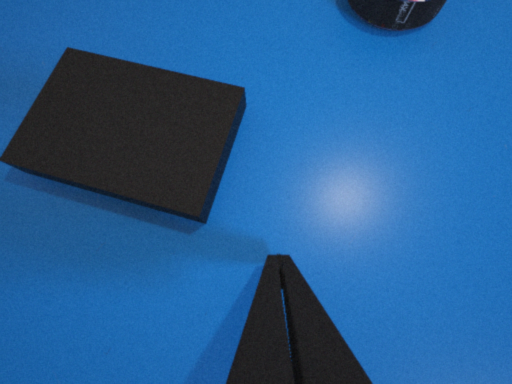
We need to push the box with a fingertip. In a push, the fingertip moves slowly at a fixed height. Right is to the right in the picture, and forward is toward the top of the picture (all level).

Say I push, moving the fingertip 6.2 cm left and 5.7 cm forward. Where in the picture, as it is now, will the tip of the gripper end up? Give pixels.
(186, 179)

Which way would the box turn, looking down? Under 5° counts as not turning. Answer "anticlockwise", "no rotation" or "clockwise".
no rotation

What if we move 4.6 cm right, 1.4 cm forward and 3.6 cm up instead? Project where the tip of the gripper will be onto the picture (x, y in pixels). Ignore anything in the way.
(370, 230)
